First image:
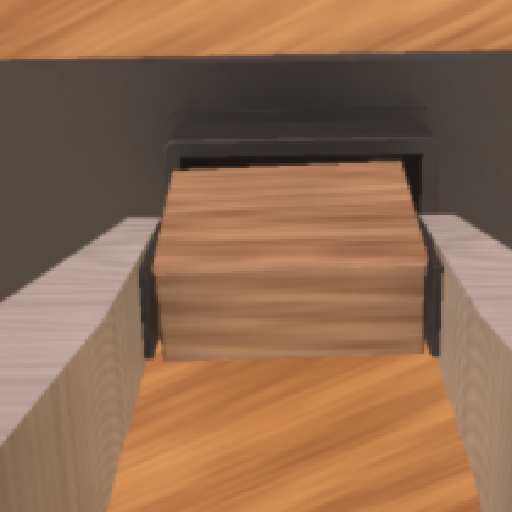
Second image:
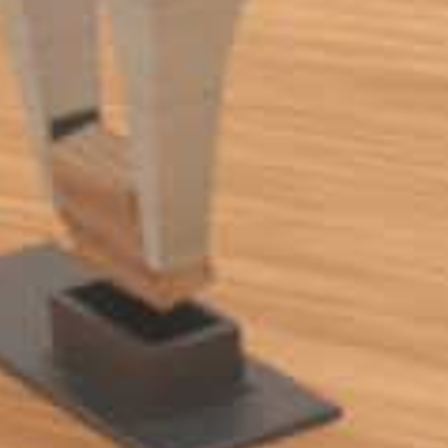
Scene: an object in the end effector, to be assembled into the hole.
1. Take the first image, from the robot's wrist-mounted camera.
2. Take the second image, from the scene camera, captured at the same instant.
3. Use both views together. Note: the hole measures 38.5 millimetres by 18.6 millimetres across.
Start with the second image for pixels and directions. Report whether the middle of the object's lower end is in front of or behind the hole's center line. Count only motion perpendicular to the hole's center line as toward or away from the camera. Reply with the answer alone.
Behind
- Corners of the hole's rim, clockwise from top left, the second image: (61, 291), (133, 269), (226, 322), (153, 346)
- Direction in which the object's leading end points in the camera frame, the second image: [0.21, 0.77, 0.60]

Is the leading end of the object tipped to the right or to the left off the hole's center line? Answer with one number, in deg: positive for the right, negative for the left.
10

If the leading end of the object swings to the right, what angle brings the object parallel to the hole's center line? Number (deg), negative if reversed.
-10
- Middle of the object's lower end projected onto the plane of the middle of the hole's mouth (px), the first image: (288, 195)
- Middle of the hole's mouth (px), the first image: (301, 211)
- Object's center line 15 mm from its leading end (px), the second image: (128, 213)
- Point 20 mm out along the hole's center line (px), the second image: (135, 220)
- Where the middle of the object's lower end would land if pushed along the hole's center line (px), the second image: (148, 300)
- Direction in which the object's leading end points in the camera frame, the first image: [0.00, -0.51, 0.86]

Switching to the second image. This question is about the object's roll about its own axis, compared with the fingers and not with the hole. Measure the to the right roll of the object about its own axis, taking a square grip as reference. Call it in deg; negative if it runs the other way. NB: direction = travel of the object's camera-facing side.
1
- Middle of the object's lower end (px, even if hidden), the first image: (288, 206)
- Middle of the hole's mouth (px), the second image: (142, 306)
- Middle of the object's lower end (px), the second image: (146, 272)
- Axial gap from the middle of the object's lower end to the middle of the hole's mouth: 7 mm

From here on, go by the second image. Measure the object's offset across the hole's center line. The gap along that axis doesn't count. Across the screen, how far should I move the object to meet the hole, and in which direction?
1 mm to the left

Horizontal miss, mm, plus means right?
1 mm
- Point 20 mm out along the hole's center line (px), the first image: (303, 251)

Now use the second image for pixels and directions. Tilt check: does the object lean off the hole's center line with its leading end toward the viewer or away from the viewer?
Away

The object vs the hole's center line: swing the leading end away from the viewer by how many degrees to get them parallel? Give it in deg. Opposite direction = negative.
-6
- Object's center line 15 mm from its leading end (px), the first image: (289, 257)

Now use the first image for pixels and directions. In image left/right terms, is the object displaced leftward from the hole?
Yes

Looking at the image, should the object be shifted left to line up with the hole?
No
